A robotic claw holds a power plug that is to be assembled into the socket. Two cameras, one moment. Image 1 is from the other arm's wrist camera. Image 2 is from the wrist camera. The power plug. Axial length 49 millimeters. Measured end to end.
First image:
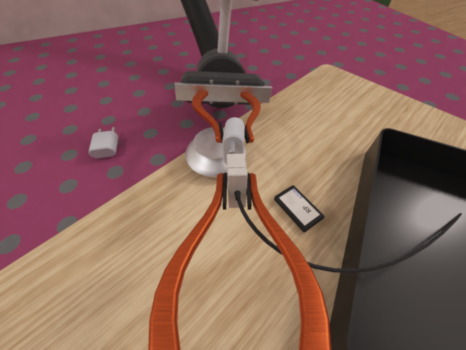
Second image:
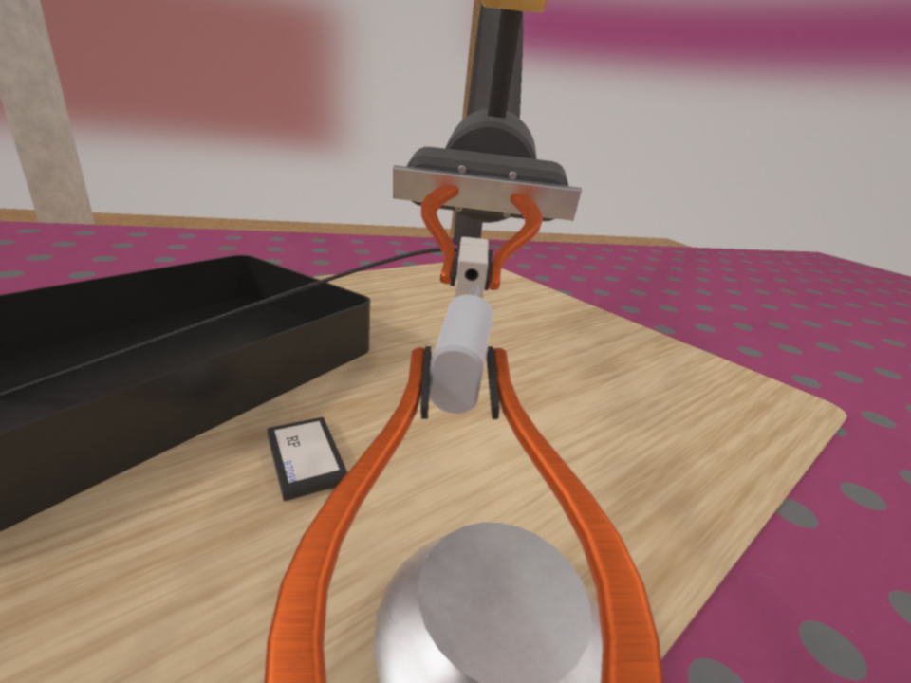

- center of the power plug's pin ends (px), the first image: [232, 162]
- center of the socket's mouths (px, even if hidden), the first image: [235, 170]
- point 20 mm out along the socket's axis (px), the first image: [234, 155]
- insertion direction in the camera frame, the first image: [0.05, 0.64, -0.77]
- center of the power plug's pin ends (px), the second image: [473, 306]
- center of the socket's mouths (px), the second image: [469, 292]
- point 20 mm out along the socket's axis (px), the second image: [467, 318]
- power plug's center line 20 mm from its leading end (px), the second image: [466, 334]
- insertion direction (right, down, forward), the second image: [0.07, -0.62, 0.78]
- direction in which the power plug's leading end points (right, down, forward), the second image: [0.17, -0.61, 0.77]
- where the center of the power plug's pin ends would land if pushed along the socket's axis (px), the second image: [474, 293]
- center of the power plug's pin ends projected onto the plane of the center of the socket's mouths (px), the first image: [232, 171]

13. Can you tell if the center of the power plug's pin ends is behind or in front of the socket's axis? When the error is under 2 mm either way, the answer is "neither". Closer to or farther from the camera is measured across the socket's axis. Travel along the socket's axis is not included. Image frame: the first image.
neither

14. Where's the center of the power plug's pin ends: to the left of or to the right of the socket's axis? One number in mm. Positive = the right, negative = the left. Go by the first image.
-2

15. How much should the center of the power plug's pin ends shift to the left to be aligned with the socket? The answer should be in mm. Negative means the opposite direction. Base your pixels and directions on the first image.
-2

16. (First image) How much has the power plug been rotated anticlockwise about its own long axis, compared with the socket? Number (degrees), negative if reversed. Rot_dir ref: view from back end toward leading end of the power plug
-1

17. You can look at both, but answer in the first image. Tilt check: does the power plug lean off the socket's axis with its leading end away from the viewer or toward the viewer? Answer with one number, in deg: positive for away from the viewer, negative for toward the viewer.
-1

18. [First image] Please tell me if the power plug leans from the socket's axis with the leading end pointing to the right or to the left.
left

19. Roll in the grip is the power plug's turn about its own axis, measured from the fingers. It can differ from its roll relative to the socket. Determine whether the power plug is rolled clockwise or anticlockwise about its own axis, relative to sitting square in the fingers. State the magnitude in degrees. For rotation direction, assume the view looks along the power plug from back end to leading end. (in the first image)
5 degrees clockwise
